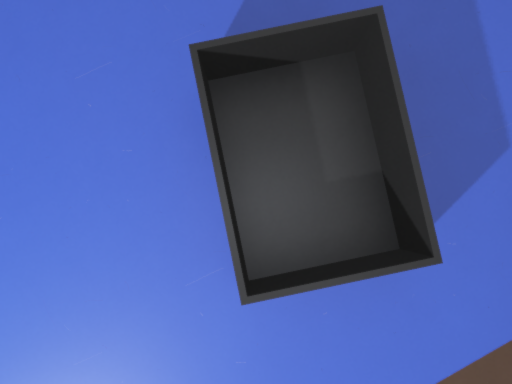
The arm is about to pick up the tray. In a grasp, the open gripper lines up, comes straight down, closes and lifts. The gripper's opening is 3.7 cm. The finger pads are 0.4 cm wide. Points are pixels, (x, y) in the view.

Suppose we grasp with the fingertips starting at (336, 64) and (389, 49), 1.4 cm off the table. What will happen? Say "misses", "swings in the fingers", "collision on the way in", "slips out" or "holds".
holds
